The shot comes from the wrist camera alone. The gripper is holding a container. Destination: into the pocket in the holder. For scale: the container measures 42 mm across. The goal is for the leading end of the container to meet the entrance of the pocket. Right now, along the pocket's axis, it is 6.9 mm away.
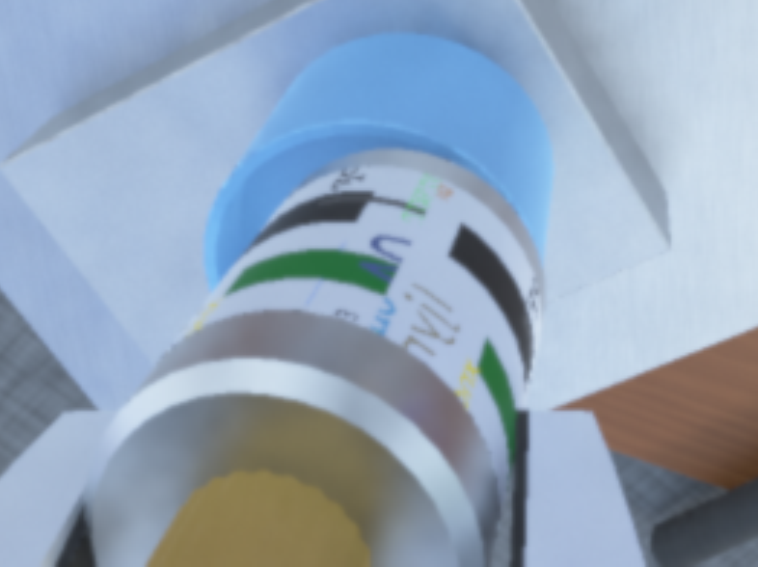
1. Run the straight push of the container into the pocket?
Not yet. Swing the container's tail end 5.3° right and 3.8° farther from the camera, pivoting on its leading end. Move the container 5 mm left and 8 mm farther from the camera. Then push it straight in.
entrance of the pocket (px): (370, 274)
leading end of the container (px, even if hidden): (407, 275)
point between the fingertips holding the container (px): (331, 425)
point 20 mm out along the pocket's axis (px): (333, 374)
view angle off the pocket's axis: 41.3°
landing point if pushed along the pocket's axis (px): (416, 244)
